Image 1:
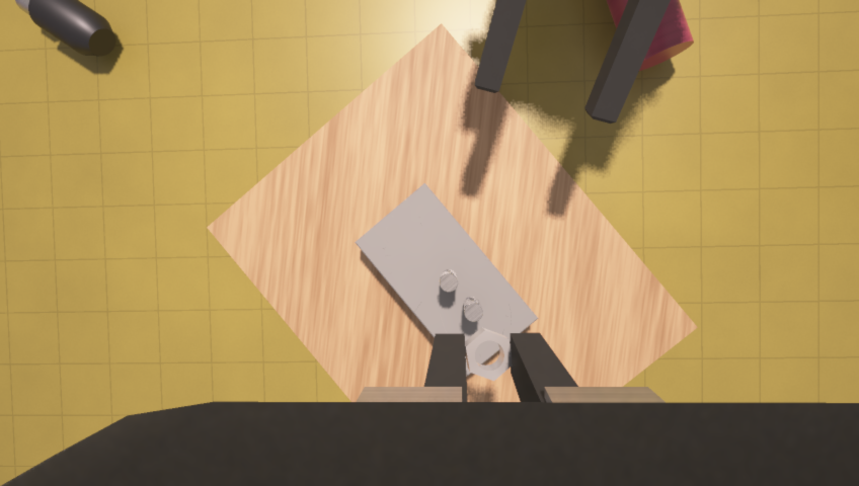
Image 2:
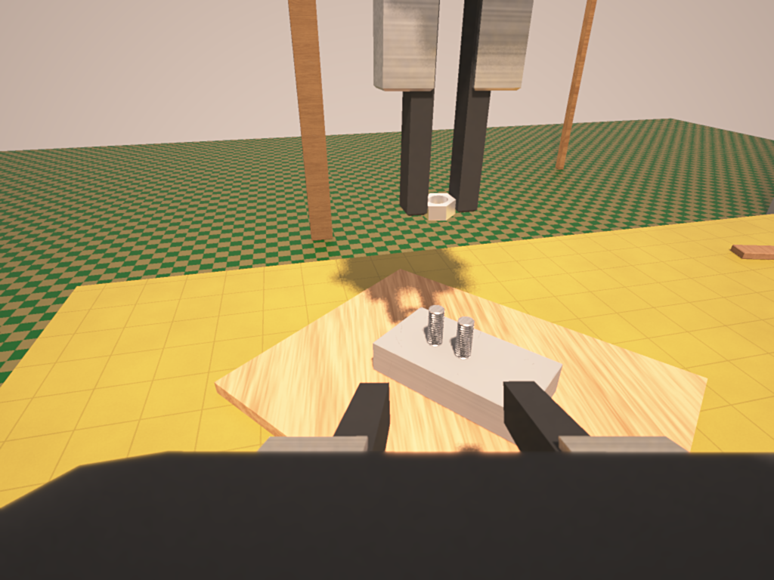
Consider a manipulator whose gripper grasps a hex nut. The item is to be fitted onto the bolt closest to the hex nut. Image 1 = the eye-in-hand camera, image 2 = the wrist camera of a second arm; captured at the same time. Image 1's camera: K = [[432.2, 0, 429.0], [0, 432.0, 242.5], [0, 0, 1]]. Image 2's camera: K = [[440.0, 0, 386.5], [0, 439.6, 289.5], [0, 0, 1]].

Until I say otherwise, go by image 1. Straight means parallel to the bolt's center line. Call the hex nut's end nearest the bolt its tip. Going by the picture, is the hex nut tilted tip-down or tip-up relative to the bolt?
tip-down

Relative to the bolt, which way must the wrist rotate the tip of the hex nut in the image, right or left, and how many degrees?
Right, 4 degrees

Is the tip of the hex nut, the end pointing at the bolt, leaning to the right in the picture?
No

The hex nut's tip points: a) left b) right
a

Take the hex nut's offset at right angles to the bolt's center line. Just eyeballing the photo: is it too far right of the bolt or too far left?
It's too far right.

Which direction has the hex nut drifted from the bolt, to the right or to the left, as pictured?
It has drifted to the right.

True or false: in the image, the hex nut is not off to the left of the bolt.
True

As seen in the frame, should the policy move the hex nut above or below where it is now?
Above

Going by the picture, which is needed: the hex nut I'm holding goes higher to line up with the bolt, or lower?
higher

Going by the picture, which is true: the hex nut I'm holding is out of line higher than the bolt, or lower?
lower
